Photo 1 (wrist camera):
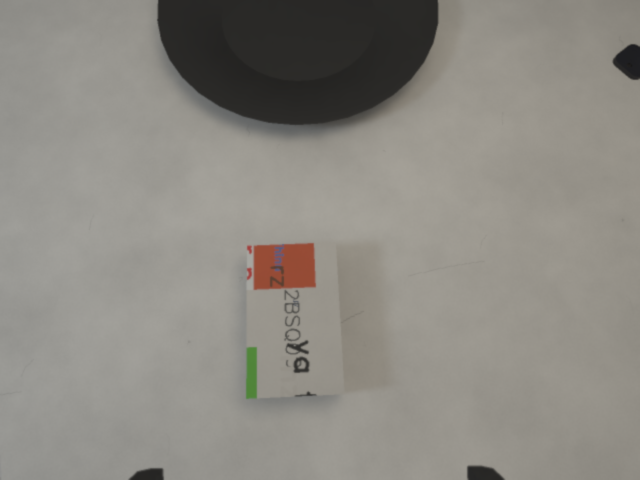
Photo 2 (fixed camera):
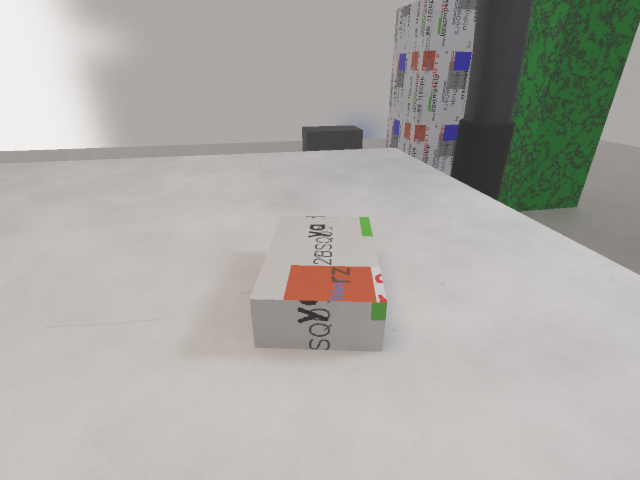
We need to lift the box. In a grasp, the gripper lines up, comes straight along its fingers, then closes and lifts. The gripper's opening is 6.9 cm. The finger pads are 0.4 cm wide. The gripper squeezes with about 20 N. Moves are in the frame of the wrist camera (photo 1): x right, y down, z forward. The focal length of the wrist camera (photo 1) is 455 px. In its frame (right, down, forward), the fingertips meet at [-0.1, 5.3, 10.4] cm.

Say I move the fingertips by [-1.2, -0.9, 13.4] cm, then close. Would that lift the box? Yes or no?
No

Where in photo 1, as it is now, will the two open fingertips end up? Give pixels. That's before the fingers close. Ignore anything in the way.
[229, 325] and [361, 325]

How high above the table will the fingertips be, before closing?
2.9 cm

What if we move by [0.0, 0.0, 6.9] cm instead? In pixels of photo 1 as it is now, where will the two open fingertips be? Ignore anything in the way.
[226, 381] and [408, 379]
